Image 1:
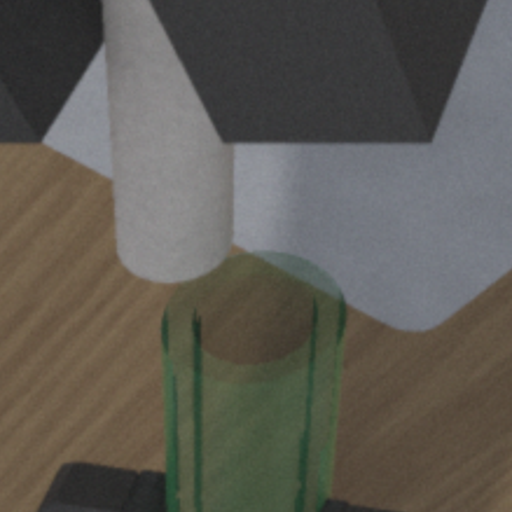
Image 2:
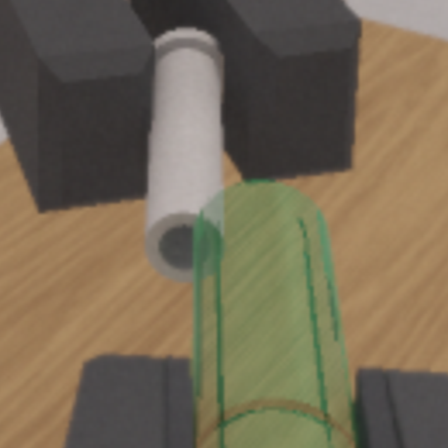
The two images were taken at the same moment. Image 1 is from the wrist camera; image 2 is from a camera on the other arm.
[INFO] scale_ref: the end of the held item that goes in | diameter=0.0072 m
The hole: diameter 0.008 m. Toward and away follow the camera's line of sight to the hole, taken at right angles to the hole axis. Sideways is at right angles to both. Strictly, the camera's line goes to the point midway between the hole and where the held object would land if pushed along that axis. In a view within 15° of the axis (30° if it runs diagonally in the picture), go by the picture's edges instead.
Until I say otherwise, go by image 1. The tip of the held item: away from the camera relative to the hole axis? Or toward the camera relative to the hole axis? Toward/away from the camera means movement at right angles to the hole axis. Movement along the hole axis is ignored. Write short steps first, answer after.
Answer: Image 1: tip at (175, 240), hole at (256, 316)
Image 2: tip at (184, 247), hole at (260, 237)
Let g be the gap along the axis, d the offset away from image 1's camera, and s the offset to the right in image 1
s ≈ -5.0 mm
In image 1 it looks 5.6 mm out along the axis: 0.57 g + 0.82 d + 0.03 s = 5.6
In image 2 it looks -0.7 mm out along the axis: 0.56 g - 0.75 d - 0.36 s = -0.7
Solving: g = 2.6 mm, d = 5.2 mm
Answer: away
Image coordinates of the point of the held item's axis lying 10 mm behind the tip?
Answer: (173, 149)
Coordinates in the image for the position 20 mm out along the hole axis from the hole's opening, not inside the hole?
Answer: (261, 134)
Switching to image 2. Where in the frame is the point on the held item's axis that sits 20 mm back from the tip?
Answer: (186, 131)
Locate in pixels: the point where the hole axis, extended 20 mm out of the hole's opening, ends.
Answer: (252, 119)
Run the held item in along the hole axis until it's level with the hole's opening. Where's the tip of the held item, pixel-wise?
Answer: (184, 264)
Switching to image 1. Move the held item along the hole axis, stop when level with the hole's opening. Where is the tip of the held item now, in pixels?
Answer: (176, 261)
